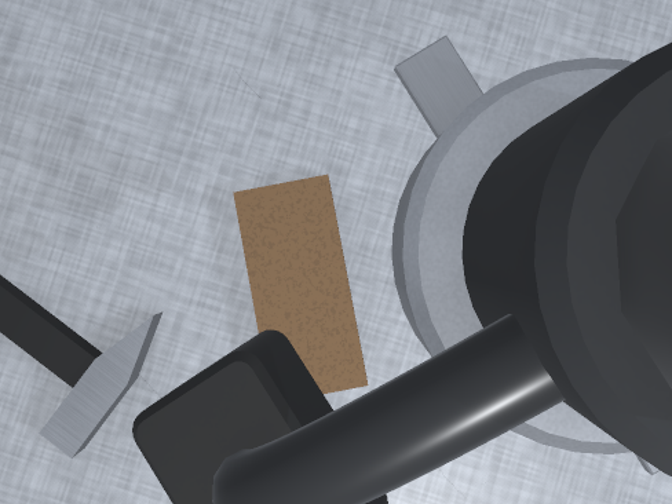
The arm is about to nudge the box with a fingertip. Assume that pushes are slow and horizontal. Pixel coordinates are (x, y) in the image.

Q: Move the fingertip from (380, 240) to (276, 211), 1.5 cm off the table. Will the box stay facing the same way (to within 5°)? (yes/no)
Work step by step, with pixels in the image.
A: In the image, it goes mostly left.
The center of mass is at (301, 286).
The push's line passes above the center of mass.
Pushing left, above the center of mass, turns it counterclockwise.
Answer: no
